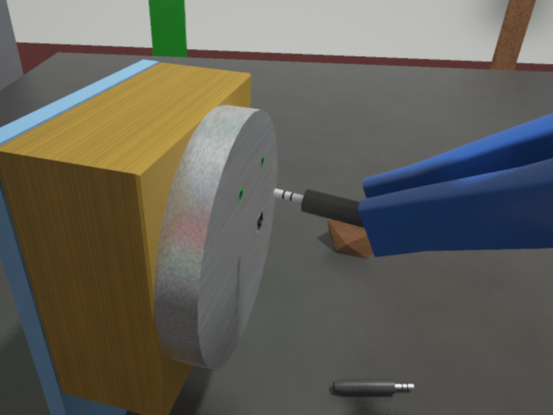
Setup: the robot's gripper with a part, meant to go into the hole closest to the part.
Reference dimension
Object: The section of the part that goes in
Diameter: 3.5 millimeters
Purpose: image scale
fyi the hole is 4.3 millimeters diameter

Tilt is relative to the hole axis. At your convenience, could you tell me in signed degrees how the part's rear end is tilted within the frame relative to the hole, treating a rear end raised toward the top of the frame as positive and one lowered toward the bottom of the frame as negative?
-5°
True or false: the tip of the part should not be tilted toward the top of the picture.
True
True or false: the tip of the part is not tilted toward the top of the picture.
False
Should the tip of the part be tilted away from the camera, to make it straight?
No
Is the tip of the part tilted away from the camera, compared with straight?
Yes
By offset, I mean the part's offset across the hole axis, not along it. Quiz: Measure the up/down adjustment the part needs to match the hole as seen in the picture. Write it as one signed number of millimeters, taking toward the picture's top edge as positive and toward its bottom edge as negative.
-3.6 mm
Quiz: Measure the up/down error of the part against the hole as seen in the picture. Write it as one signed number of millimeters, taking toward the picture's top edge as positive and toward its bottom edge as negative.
+3.6 mm
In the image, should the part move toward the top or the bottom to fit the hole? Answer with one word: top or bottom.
bottom
